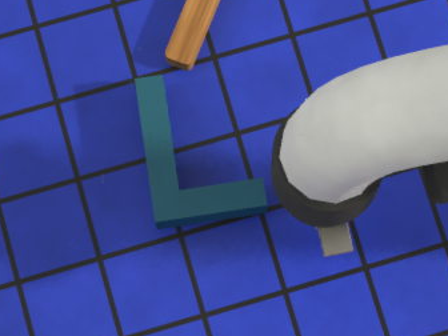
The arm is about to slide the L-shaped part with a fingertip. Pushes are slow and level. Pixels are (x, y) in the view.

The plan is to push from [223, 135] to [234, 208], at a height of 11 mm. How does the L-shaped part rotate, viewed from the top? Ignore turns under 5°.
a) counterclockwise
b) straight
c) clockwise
c
